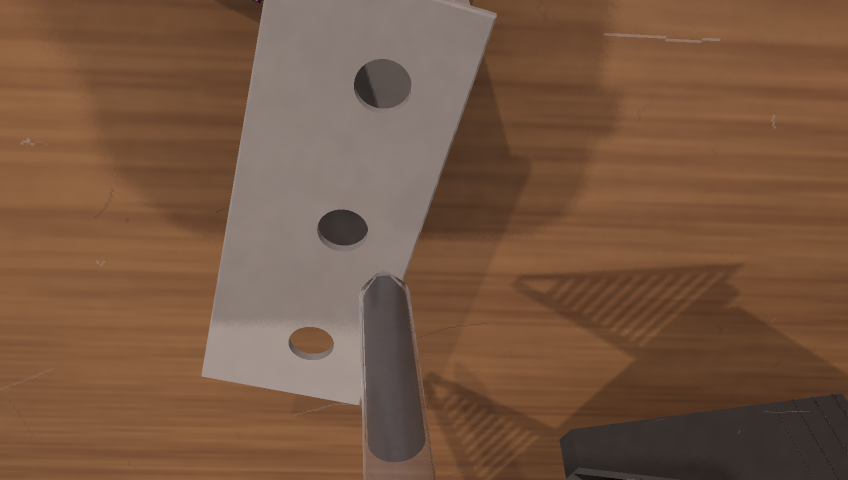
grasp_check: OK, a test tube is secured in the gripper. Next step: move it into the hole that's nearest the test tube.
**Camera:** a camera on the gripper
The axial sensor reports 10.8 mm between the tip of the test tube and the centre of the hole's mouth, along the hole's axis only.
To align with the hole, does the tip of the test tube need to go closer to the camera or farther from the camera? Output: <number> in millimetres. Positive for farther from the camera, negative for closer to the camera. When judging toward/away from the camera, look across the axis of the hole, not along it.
-0.9
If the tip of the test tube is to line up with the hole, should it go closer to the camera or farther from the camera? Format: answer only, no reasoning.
closer
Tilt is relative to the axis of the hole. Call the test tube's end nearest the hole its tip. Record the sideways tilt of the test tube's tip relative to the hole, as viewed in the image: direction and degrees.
Left, 3°
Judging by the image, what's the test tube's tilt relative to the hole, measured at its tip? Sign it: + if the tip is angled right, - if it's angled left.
-3°
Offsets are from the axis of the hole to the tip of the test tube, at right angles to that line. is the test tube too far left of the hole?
no
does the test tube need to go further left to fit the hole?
yes
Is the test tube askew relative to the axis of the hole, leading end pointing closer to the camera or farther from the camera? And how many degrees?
farther, 7 degrees
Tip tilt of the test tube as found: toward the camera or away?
As found, the tip is tilted 7° away from the camera.
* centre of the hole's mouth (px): [342, 231]
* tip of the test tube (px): [382, 274]
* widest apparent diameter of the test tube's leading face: 12 px
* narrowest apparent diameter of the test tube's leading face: 10 px
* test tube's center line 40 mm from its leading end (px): [396, 438]
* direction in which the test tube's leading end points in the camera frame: [-0.09, -0.47, 0.88]
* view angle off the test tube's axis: 30 degrees
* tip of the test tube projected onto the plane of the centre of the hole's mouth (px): [384, 238]
